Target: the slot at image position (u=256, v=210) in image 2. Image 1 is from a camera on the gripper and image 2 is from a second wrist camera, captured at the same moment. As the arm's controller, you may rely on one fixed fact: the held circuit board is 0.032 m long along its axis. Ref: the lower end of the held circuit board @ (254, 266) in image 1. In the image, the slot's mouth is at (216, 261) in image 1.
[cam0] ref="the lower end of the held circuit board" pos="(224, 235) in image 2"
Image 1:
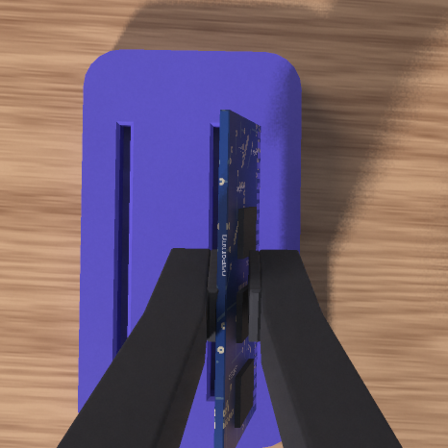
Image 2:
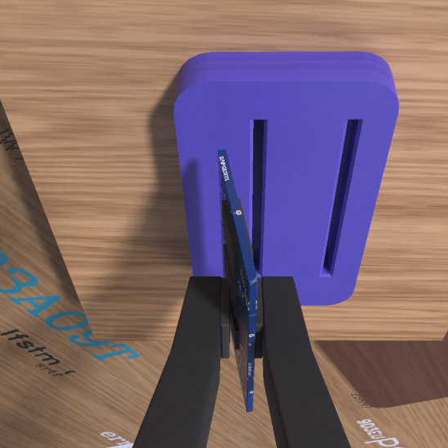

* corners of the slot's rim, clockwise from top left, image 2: (253, 123), (264, 122), (259, 275), (251, 275)
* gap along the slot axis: 7.8 mm
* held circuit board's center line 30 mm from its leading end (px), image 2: (249, 349)
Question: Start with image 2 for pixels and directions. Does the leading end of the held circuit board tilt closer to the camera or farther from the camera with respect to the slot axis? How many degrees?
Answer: farther, 0.2 degrees
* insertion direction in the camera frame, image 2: [0.00, -0.79, 0.61]
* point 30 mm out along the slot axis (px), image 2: (258, 319)
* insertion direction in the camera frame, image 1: [-0.04, 0.02, 1.00]
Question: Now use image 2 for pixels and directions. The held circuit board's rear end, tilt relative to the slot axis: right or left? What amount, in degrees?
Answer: right, 10.8 degrees
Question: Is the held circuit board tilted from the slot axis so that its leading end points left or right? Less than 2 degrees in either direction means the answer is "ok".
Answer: left
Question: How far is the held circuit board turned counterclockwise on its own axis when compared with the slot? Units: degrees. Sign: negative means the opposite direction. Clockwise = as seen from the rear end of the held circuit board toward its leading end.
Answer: -0.3
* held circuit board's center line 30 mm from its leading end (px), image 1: (224, 287)
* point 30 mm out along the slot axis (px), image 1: (212, 279)
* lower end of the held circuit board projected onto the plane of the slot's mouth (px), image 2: (225, 209)
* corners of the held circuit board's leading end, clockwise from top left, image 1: (253, 130), (260, 130), (256, 404), (248, 404)
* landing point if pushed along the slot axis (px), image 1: (253, 262)
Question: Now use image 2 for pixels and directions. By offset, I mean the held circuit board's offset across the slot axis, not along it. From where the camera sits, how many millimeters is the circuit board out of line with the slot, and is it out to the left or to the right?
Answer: 7.7 mm, to the left
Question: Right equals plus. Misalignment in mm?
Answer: -7.7 mm
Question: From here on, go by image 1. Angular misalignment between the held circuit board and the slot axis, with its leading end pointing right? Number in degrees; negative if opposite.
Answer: +10.8
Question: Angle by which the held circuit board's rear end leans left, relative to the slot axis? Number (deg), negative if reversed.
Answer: +10.8
